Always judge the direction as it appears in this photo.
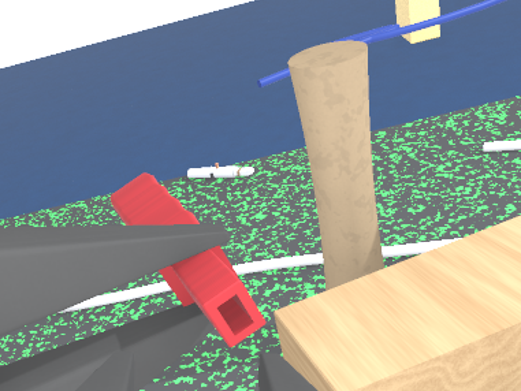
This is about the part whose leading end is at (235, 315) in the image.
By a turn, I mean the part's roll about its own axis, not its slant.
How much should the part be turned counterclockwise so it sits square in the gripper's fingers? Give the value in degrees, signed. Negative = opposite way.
-14.3
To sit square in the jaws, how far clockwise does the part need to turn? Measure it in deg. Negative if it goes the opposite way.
14.3
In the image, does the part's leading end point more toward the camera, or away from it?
Toward
